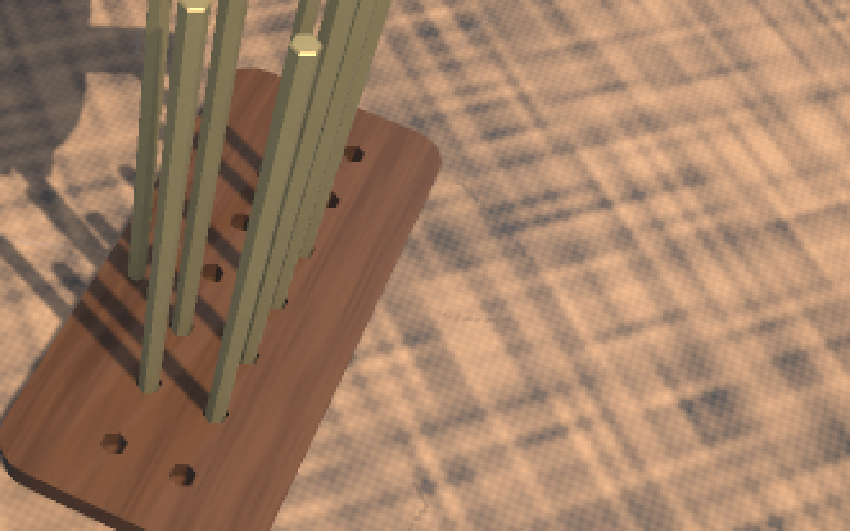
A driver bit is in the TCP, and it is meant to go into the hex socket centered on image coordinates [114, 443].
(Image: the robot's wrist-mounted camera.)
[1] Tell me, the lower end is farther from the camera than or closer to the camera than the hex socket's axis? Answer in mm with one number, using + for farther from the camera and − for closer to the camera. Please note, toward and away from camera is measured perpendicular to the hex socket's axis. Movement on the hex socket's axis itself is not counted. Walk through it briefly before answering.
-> Lower end at (136, 273), hex socket at (114, 443)
Gap along the axis ≈ 0.2 mm
Pushed straight in, it lands at (136, 274)
Its miss has a component of 170.0 px farther from the camera
Scale that way ≈ 5.82 px/mm
Offset = 170.0 / 5.82 = 29.2 mm
Answer: 29.2
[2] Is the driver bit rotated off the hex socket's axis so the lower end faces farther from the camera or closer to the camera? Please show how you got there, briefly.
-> Lower end at (136, 273)
30 mm back along its center line: (149, 120)
If it were straight, that would be at (149, 127)
The difference has a component of 6.9 px farther from the camera
At about 5.96 px/mm, that's 6.9 / 5.96 = 1.2 mm
Its rear end leans asin(1.2 / 30) = 2° that way, so its lower end points closer to the camera
Answer: Closer
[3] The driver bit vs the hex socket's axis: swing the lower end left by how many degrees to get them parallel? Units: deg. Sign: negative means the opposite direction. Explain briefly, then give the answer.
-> Lower end at (136, 273)
30 mm back along its center line: (149, 120)
If it were straight, that would be at (149, 127)
The difference has a component of 0.1 px right
At about 7.97 px/mm, that's 0.1 / 7.97 = 0.0 mm
Its rear end leans asin(0.0 / 30) = 0° that way
Answer: 0
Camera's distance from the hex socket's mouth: 14.5 cm
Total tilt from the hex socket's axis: 2°
